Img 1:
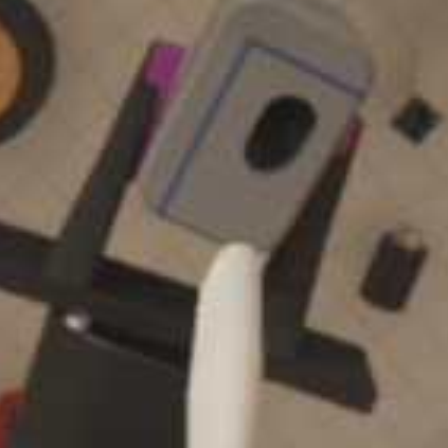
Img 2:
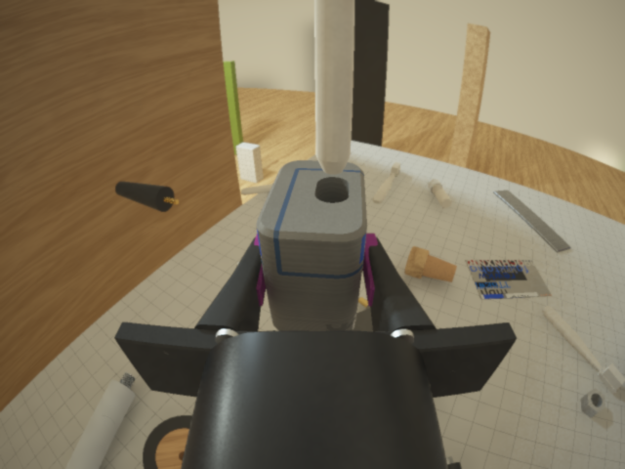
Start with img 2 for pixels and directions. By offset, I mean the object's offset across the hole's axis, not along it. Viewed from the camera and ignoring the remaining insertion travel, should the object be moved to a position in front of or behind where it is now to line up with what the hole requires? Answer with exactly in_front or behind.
behind

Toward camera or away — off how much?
21 mm toward the camera.

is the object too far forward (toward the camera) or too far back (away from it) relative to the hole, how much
too far forward, 21 mm
